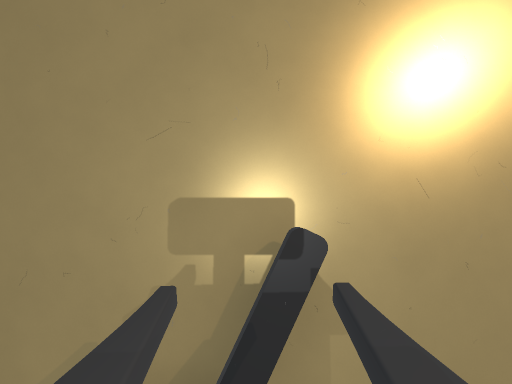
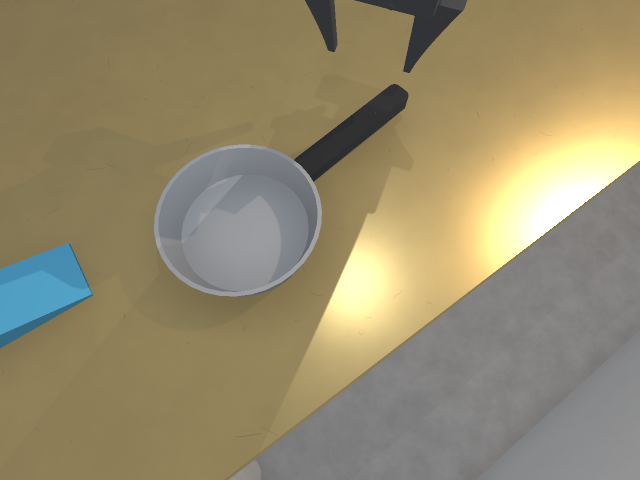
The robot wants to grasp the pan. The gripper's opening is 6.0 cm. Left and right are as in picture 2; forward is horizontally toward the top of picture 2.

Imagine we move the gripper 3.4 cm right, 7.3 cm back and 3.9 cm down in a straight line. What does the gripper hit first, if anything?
Nothing
